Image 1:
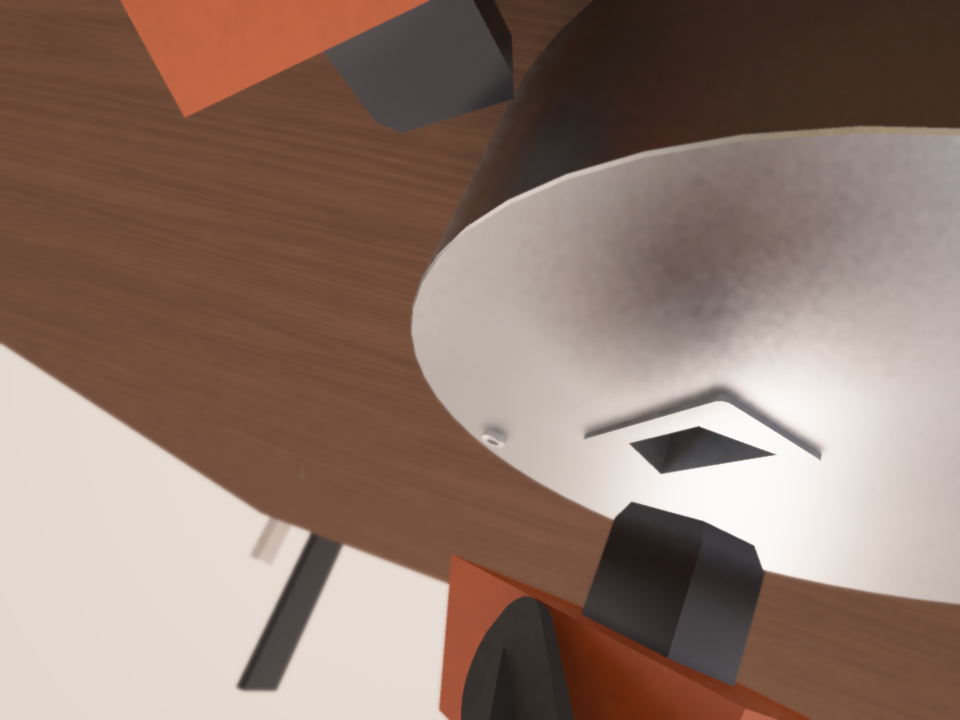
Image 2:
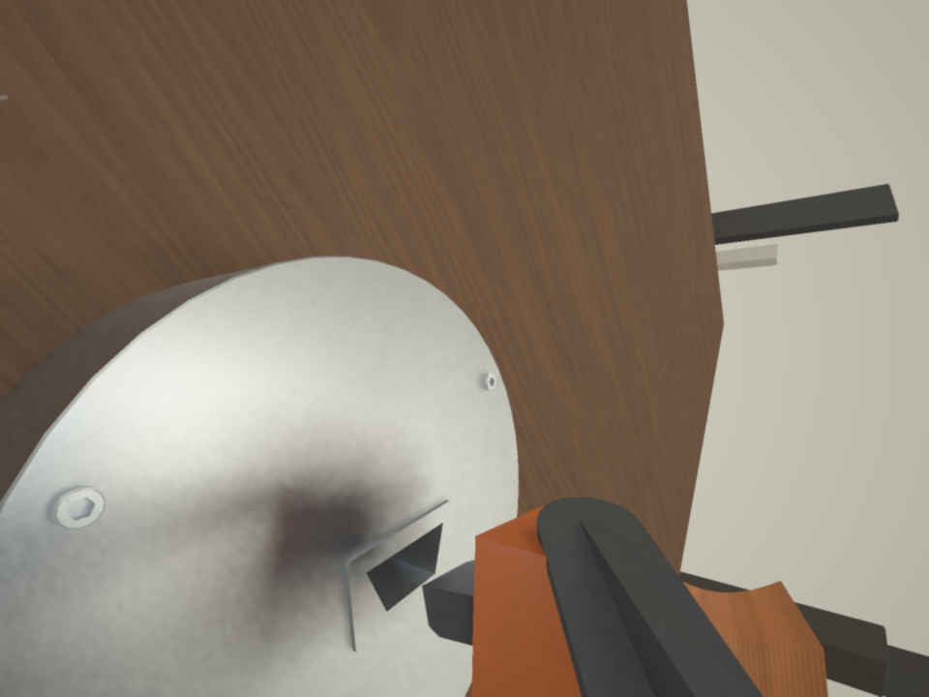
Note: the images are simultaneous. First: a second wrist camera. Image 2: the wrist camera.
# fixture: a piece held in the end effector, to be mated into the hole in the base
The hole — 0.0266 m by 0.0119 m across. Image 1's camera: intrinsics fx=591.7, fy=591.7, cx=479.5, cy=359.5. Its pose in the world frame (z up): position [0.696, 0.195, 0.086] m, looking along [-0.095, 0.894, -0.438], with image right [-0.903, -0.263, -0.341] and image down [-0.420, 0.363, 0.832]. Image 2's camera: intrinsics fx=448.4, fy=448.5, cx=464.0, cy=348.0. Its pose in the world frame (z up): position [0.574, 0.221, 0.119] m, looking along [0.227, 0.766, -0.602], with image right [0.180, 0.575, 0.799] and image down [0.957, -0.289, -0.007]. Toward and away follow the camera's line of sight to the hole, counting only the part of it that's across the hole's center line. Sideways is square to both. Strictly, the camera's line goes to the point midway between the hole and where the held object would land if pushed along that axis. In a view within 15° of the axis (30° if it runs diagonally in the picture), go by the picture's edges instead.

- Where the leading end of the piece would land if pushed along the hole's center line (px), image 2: (403, 576)
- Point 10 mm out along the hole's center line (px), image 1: (676, 505)
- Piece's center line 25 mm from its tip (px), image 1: (629, 681)
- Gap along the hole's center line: 12.8 mm
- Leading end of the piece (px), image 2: (444, 593)
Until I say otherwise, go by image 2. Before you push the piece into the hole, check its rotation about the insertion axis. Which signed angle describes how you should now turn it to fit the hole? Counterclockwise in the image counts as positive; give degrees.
+16°
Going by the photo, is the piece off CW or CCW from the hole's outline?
It's off 16° CW.
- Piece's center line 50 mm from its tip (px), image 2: (699, 648)
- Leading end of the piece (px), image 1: (680, 519)
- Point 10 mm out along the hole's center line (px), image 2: (442, 581)
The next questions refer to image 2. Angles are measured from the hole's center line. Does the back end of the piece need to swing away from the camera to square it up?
No
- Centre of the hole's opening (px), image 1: (687, 450)
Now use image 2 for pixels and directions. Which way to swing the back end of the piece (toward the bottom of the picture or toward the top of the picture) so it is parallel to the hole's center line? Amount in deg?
Down, 8°
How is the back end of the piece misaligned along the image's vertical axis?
Tilted up
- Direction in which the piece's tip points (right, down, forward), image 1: [0.39, -0.88, 0.26]
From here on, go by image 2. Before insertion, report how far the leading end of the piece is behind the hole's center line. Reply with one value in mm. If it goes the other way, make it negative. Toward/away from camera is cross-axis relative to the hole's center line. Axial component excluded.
-1.5
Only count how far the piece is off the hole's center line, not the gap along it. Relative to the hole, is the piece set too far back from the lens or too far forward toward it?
Too far forward toward the lens, 1.5 mm.
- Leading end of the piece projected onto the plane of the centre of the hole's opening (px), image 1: (695, 446)
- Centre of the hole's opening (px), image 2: (410, 568)
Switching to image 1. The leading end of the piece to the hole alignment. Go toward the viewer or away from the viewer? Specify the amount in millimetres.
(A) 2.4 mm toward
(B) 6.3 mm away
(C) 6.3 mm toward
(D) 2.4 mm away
D
